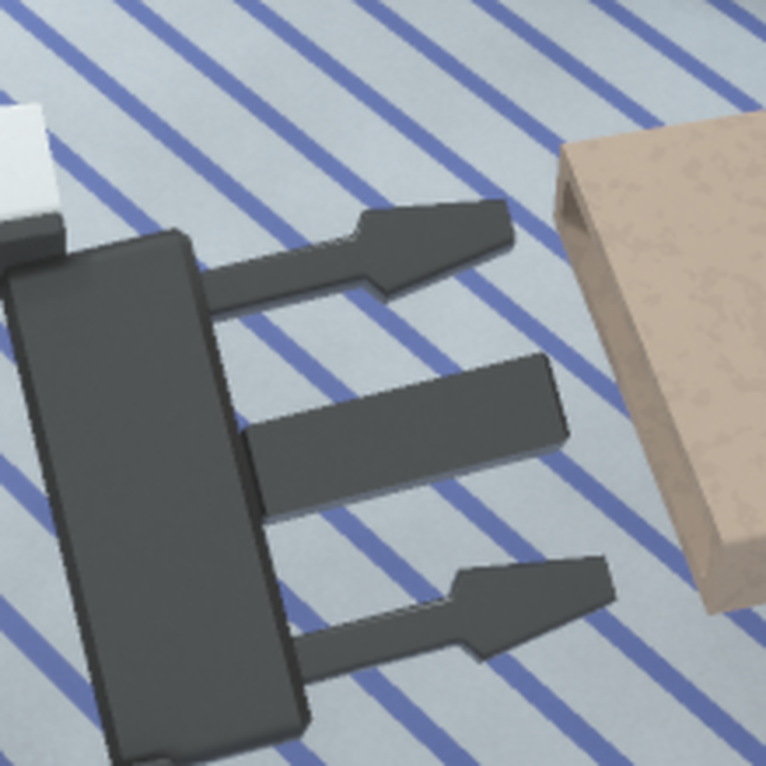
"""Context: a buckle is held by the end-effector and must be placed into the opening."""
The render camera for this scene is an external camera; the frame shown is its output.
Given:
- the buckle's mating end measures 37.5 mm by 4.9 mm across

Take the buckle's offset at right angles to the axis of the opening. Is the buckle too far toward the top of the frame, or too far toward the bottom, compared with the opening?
Too far toward the bottom
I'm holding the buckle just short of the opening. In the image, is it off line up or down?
down
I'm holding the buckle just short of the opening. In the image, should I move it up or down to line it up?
up
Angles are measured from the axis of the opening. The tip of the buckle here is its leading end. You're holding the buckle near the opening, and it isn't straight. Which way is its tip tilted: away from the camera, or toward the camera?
toward
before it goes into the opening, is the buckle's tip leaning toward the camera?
yes
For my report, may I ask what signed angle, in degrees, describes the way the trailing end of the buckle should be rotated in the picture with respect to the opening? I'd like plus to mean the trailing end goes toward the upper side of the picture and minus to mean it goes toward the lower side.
+3°
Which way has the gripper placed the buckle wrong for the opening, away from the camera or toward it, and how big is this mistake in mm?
Away from the camera, 3 mm.
